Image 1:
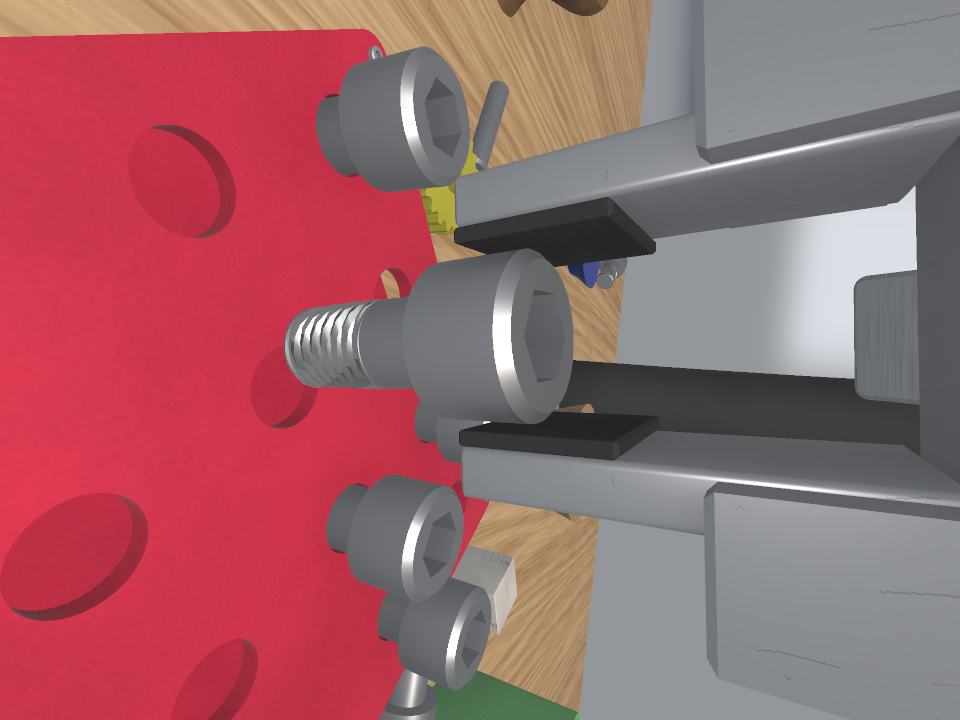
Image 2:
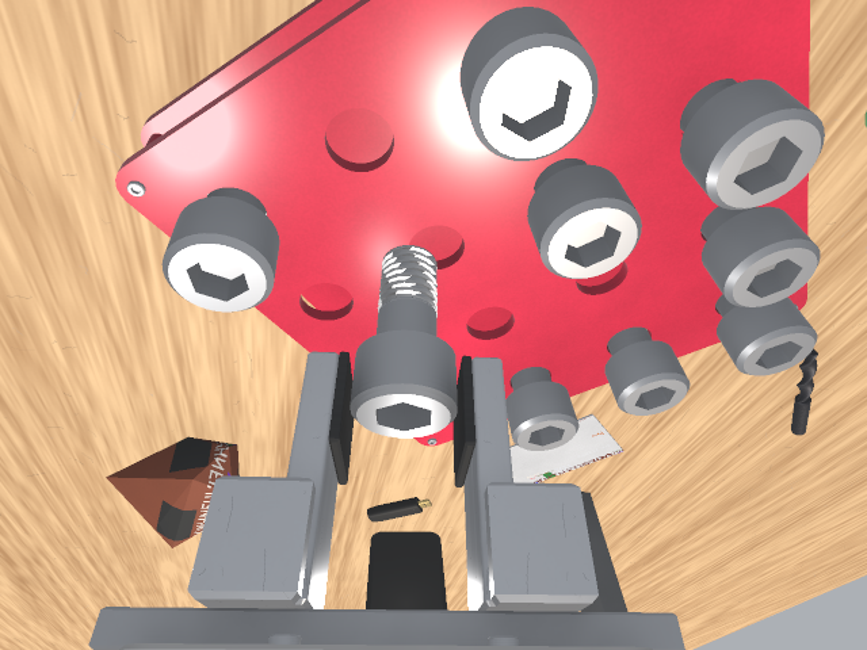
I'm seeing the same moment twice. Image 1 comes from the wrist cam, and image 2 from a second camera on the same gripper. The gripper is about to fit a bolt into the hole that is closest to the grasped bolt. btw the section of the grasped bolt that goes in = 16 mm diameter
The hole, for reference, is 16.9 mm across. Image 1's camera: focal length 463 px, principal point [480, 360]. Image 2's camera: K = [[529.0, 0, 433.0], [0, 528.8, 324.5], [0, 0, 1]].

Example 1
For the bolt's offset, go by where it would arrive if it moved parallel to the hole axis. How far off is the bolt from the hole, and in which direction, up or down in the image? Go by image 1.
8.5 mm up

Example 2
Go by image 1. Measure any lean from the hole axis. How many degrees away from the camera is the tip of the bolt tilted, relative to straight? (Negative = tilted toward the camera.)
6°

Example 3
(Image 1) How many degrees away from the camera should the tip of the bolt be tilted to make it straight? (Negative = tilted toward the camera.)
-6°

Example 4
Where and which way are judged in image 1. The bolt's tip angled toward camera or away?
away

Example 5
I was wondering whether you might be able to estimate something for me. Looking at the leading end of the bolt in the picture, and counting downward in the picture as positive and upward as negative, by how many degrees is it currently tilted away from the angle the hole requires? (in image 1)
+5°
